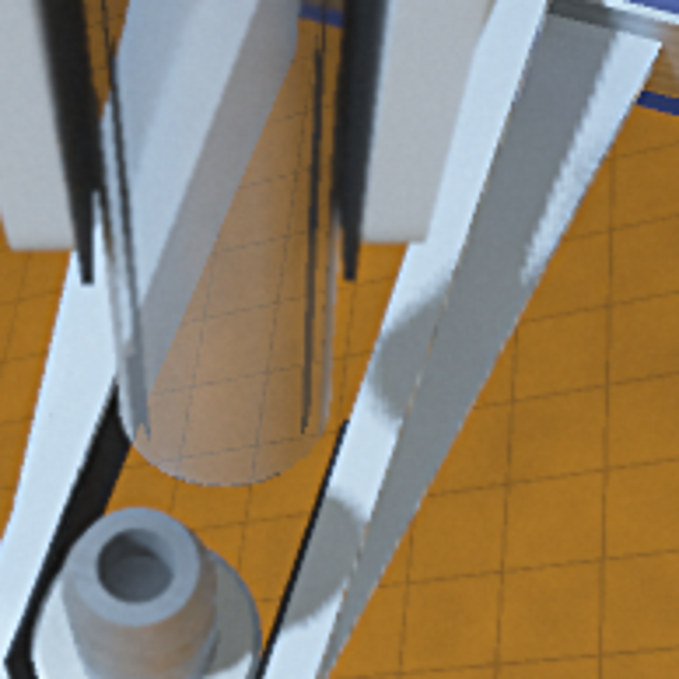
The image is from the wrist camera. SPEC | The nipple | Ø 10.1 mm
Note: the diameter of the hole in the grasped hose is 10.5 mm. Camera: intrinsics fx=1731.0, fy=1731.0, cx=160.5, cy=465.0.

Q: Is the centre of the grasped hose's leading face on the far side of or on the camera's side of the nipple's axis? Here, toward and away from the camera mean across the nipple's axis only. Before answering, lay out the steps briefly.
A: Leading end at (224, 403), nipple at (136, 565)
Gap along the axis ≈ 6.0 mm
Pushed straight on, it lands at (225, 443)
Its miss has a component of 115.8 px away from the camera
Scale that way ≈ 14.56 px/mm
Offset = 115.8 / 14.56 = 8.0 mm
Answer: Far side
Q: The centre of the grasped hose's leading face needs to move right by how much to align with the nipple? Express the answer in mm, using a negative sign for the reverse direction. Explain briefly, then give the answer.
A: Leading end at (224, 403), nipple at (136, 565)
Gap along the axis ≈ 6.0 mm
Pushed straight on, it lands at (225, 443)
Its miss has a component of 97.8 px right
Scale that way ≈ 15.71 px/mm
Offset = 97.8 / 15.71 = 6.2 mm
Answer: -6.2
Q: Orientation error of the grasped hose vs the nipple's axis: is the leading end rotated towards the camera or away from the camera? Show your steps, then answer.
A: If it were straight, the grasped hose would be seen about 25° from end-on
It's seen about 37° from end-on
Its rear end leans 37 - 25 = 12° away from the camera, so its leading end points towards the camera
Answer: Towards
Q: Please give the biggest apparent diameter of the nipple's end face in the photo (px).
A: 125 px
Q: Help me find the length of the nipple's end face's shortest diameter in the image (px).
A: 117 px
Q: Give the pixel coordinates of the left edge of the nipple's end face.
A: (73, 570)
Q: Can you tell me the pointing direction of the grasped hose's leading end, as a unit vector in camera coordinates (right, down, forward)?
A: [0.05, 0.58, 0.82]
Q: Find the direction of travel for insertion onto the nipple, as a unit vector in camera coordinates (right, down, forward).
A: [0.04, 0.39, 0.92]
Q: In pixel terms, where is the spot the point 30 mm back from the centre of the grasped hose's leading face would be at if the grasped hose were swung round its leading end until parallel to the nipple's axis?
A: (222, 122)
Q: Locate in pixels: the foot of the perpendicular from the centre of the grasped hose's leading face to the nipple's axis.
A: (131, 531)
